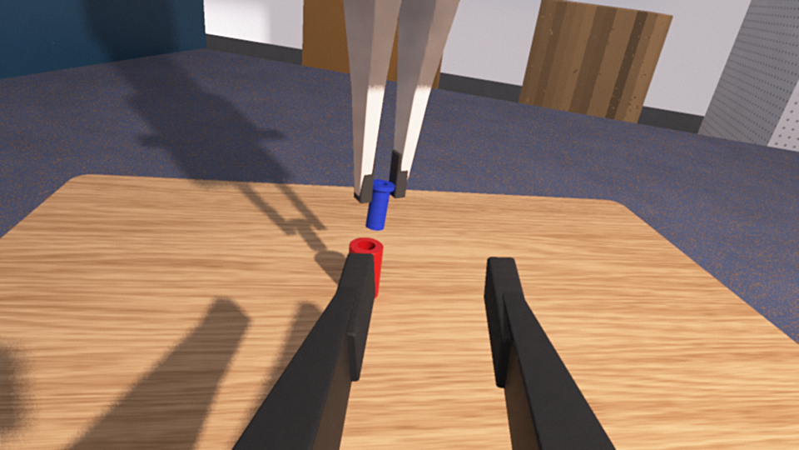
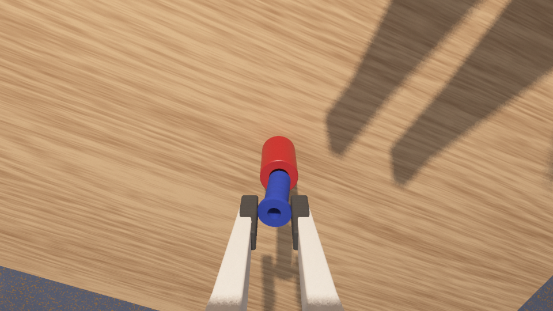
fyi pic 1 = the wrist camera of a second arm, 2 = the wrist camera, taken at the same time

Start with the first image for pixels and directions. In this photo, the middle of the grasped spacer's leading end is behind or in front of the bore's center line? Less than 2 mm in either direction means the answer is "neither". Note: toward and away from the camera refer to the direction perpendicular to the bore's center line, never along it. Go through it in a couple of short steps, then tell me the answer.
The first image: tip at (374, 226), bore at (366, 245)
The second image: tip at (279, 180), bore at (279, 177)
Let g be the gap along the axis, d the offset away from the first image's camera, and s the offset to the right in the first image
s ≈ 3.3 mm
In the first image it looks 9.9 mm out along the axis: 0.87 g + 0.5 d = 9.9
In the second image it looks 0.3 mm across the axis (right is positive): -0.52 d - 0.85 s = 0.3
Solving: g = 14.8 mm, d = -6.0 mm
Answer: in front
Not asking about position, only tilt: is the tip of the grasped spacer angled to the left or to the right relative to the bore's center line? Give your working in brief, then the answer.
Tip at (374, 226)
20 mm back along its center line: (380, 190)
If it were straight, that would be at (378, 191)
The difference has a component of 2.4 px to the right
At about 2.0 px/mm, that's 2.4 / 2.0 = 1.2 mm
Its tail end leans asin(1.2 / 20) = 3° that way, so its tip points to the left
Answer: left
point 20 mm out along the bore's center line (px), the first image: (369, 212)
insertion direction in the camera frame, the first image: [-0.11, 0.88, 0.45]
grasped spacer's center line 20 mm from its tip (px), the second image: (275, 207)
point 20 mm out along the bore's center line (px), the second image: (279, 199)
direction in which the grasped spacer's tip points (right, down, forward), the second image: [0.10, -0.47, 0.88]
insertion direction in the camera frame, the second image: [0.00, -0.43, 0.90]
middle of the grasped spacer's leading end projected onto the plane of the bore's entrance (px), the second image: (279, 165)
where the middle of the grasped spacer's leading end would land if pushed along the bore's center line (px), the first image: (372, 251)
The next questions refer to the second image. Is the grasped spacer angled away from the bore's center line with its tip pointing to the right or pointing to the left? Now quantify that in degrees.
right, 6°
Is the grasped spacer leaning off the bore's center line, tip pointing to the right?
yes
